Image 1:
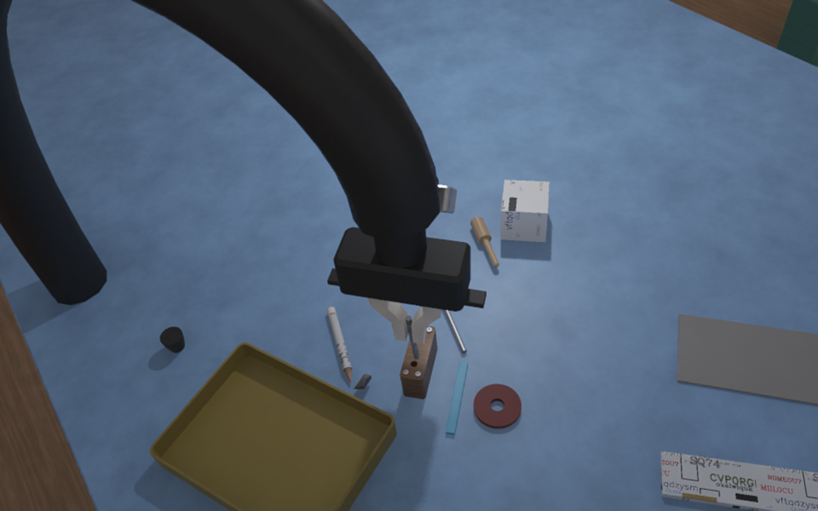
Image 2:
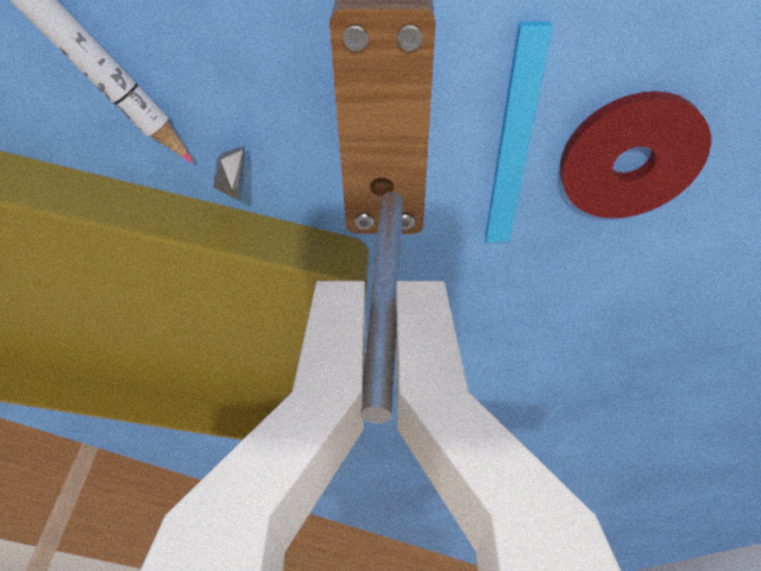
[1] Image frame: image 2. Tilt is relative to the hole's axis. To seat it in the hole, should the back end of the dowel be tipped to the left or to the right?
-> right
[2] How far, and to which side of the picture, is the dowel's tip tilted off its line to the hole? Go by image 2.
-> 2.0° to the right
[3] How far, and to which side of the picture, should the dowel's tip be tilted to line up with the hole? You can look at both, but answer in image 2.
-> 2.0° to the left
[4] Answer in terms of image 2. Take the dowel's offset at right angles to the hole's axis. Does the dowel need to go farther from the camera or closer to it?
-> Farther from the camera, by 2.5 mm.
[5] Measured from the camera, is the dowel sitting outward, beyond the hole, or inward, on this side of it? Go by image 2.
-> Inward
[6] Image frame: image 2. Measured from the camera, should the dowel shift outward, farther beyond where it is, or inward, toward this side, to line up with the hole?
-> Outward
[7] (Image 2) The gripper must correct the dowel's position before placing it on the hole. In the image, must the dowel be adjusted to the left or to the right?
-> To the left
